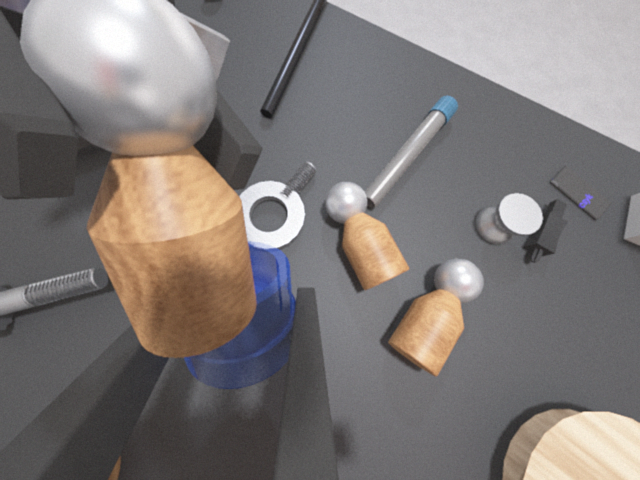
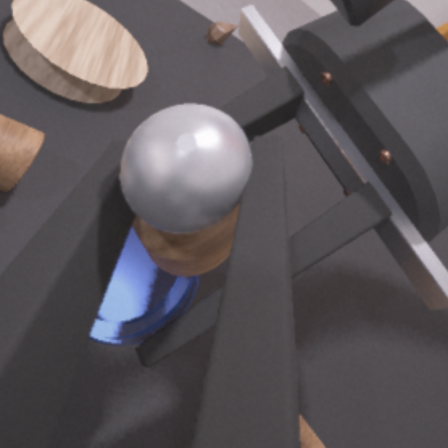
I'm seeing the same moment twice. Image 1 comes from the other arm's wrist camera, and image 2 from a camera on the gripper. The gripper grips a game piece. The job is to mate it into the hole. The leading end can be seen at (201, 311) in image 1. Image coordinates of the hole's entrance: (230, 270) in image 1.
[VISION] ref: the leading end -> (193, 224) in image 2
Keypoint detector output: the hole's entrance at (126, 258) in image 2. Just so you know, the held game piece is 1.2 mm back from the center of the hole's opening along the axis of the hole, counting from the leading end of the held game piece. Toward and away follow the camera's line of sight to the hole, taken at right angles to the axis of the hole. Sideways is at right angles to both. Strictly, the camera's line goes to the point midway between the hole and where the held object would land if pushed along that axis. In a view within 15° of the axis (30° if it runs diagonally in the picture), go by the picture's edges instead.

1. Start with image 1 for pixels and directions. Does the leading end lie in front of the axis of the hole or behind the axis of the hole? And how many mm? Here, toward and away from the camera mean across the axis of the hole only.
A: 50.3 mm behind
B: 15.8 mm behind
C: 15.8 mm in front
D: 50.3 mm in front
C

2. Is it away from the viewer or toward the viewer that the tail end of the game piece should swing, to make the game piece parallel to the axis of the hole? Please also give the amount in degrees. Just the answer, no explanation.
0°

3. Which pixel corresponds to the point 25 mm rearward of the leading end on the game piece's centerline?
(175, 220)

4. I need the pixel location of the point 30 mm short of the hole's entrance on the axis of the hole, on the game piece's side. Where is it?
(211, 175)

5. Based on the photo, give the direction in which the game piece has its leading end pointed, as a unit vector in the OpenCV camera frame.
[-0.01, 0.87, 0.49]

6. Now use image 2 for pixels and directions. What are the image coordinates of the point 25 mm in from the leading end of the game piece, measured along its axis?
(191, 200)

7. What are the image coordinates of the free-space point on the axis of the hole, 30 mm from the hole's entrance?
(108, 235)

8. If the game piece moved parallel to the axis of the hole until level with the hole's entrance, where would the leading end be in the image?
(193, 225)

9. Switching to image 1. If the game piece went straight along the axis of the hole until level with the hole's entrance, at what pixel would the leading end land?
(202, 315)

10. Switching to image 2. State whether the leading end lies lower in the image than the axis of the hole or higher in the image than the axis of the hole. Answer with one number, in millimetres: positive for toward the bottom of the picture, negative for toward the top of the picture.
-9.4

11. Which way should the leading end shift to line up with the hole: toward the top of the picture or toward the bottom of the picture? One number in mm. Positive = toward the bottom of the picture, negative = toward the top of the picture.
9.4

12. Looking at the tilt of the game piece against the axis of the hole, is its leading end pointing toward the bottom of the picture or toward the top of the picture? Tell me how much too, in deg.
0°
